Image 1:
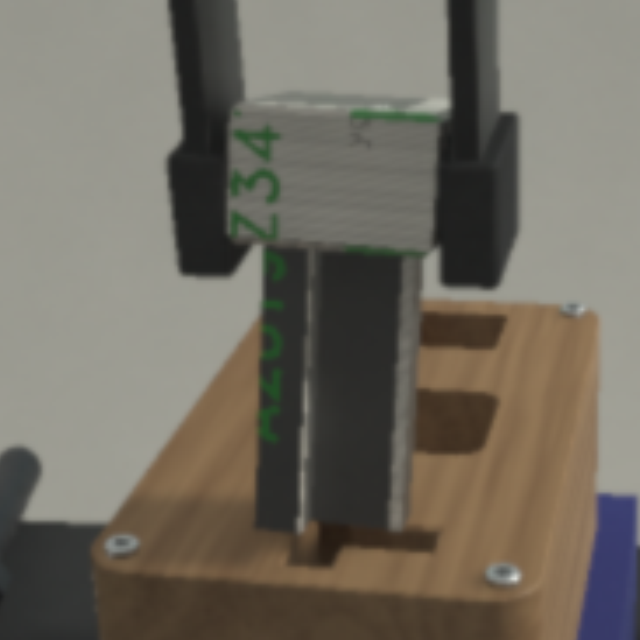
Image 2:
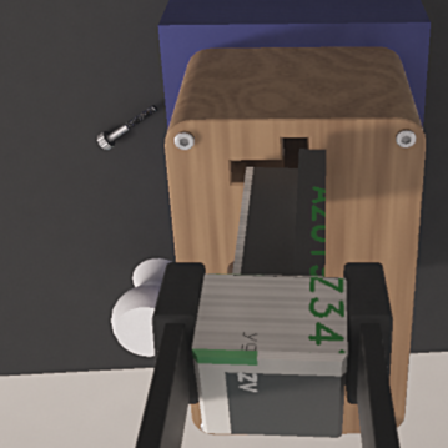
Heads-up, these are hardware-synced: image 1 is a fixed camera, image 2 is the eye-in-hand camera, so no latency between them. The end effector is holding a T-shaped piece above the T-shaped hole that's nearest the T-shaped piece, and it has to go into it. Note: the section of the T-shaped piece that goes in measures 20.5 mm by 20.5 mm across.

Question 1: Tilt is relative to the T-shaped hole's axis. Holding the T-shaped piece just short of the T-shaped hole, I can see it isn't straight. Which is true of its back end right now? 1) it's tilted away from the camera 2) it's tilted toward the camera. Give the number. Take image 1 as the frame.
1
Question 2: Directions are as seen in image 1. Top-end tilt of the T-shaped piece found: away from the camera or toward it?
The top end is tilted 10° away from the camera.
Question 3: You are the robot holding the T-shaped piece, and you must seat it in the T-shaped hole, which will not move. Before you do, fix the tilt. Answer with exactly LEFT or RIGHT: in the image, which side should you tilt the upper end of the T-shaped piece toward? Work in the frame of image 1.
LEFT
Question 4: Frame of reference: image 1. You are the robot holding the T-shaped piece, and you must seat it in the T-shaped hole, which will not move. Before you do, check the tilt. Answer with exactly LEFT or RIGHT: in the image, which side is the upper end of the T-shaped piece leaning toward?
RIGHT
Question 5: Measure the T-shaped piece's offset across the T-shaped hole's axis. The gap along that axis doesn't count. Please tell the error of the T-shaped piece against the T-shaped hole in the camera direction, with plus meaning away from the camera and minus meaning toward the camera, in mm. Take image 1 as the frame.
+0.7 mm
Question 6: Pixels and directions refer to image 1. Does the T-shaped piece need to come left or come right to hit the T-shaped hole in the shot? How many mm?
Right, 4.2 mm
